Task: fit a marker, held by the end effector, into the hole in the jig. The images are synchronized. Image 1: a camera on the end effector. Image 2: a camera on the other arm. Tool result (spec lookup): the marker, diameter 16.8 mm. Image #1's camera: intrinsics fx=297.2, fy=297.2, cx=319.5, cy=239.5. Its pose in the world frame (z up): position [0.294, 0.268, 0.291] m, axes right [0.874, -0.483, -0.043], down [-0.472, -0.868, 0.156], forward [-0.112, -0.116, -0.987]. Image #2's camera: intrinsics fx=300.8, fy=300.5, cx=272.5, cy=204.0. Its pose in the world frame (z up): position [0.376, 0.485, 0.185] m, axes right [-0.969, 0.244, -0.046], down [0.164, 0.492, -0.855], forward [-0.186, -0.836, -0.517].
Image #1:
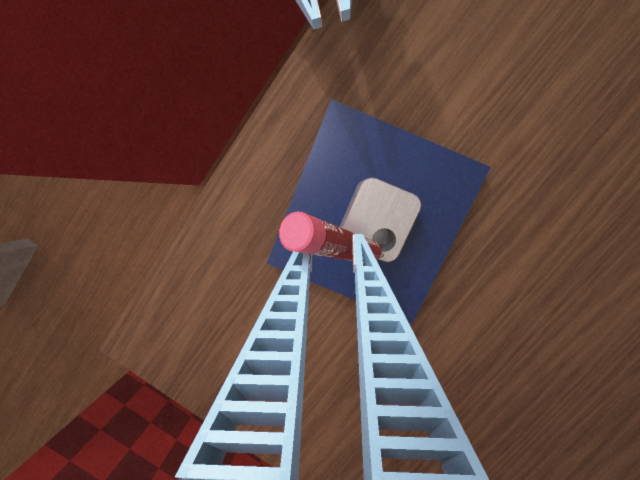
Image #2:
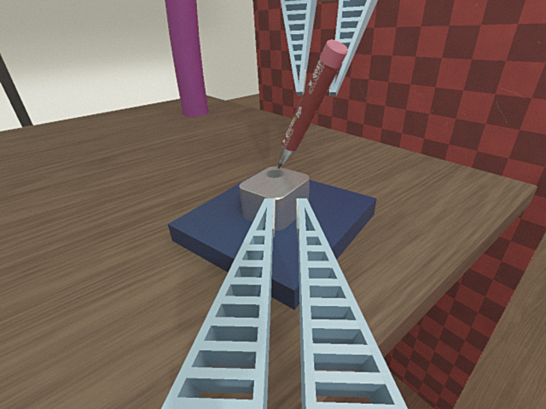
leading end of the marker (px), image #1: (383, 255)
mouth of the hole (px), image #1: (384, 240)
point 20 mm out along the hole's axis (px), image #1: (388, 244)
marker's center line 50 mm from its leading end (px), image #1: (361, 249)
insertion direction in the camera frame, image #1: [0.04, -0.16, 0.99]
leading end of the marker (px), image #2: (278, 168)
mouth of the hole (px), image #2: (275, 173)
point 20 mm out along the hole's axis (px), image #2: (274, 155)
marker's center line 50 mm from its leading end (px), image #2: (296, 132)
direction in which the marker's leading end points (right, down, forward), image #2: [-0.31, 0.57, 0.76]
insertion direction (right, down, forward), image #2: [0.05, 0.85, 0.52]
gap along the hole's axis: 0.6 mm
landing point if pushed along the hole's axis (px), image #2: (278, 168)
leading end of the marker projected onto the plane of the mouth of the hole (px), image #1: (382, 255)
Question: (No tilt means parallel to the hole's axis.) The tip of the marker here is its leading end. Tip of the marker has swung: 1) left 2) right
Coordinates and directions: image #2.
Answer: 1
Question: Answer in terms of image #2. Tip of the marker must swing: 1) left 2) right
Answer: 2
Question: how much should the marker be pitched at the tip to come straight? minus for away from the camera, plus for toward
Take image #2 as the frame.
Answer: +23°
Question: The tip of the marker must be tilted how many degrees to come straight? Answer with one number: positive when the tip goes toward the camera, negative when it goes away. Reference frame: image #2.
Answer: +23°
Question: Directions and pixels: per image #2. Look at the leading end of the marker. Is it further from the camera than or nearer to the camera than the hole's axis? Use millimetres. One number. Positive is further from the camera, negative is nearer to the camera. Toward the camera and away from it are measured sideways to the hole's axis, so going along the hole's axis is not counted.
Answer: +11.8
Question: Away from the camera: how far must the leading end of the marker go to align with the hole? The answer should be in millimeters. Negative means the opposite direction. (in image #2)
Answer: -11.8
